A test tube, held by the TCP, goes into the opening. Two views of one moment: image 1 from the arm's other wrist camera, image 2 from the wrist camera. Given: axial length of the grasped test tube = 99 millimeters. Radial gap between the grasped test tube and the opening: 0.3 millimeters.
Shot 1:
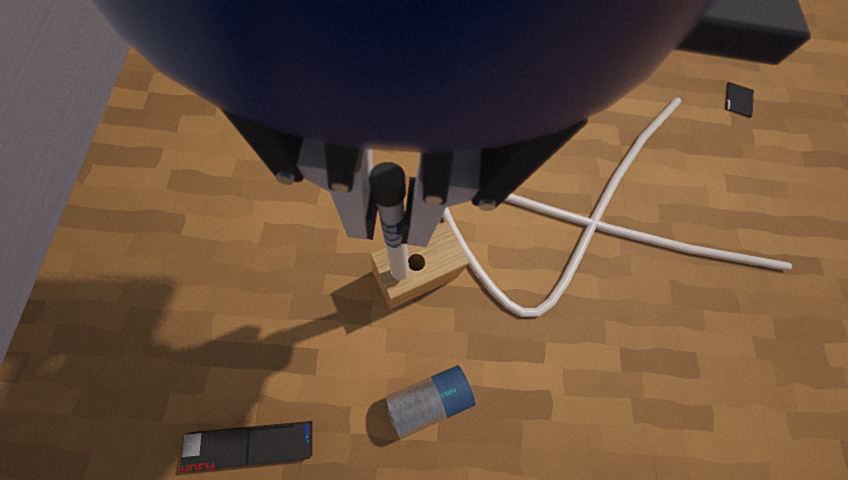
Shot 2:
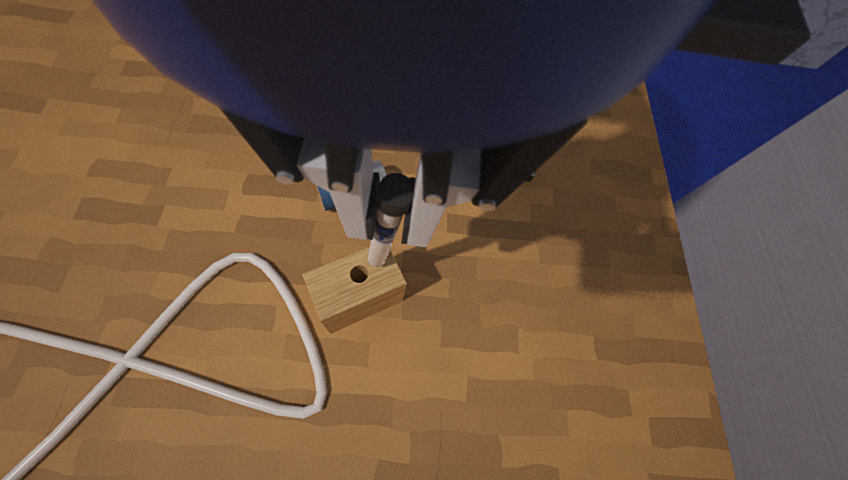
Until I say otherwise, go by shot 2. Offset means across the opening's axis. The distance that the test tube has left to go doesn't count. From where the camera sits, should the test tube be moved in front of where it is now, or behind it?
in front
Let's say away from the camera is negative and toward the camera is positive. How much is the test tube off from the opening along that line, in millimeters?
-6.0 mm
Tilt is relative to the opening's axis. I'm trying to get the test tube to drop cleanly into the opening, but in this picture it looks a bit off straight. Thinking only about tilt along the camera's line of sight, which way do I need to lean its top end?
Away from the camera
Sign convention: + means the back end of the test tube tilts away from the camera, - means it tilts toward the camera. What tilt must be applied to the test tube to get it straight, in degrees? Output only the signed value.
+6.6
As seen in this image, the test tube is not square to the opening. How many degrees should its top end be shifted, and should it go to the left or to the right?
3.8 degrees, to the left
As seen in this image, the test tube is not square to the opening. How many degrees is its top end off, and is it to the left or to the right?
3.8 degrees, to the right
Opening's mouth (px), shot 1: (416, 262)
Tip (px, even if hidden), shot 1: (399, 271)
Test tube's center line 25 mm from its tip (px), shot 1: (397, 256)
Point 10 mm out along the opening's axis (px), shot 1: (417, 258)
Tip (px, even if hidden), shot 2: (376, 258)
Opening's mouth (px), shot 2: (359, 274)
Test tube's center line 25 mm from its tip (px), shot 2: (379, 247)
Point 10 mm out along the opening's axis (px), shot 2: (358, 268)
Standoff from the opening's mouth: 6.3 mm
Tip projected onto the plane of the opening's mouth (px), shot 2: (376, 262)
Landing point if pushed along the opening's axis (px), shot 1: (399, 274)
